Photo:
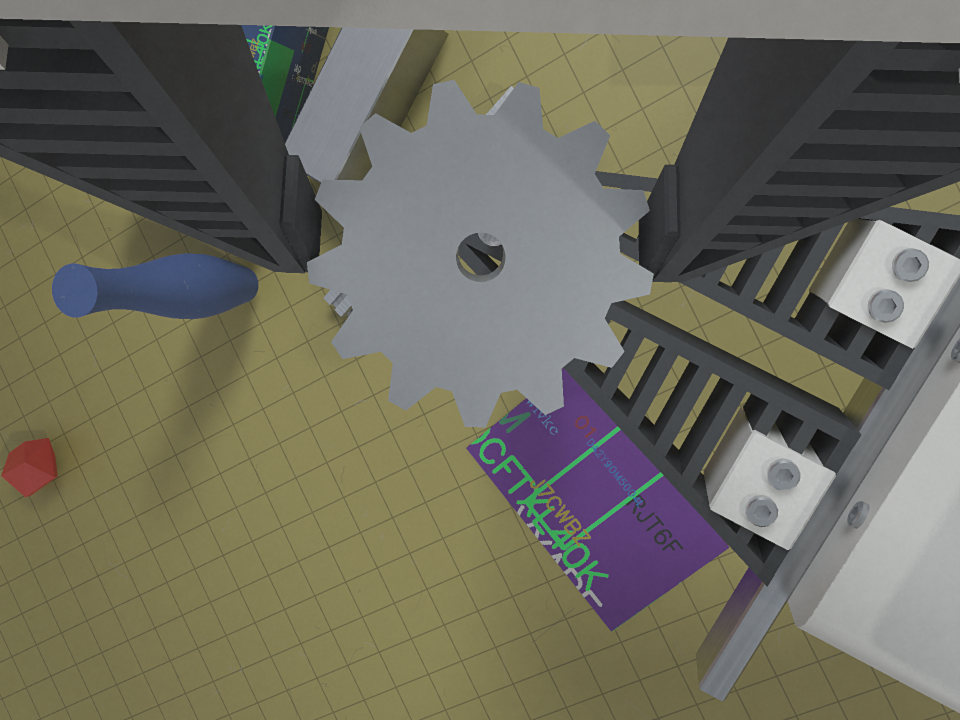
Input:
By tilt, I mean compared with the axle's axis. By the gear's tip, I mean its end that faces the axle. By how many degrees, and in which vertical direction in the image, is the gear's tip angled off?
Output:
3.3° down
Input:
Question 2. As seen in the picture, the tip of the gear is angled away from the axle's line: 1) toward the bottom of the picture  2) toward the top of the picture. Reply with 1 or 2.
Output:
1
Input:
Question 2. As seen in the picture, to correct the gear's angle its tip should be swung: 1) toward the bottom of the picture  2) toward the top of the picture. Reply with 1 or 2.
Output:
2
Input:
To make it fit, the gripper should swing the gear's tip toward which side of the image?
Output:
Right
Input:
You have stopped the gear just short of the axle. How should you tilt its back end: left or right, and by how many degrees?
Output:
Left, 5.8°
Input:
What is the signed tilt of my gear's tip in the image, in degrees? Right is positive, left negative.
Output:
-5.8°
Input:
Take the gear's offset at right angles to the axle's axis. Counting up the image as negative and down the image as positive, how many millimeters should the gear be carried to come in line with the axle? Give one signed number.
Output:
-1.1 mm
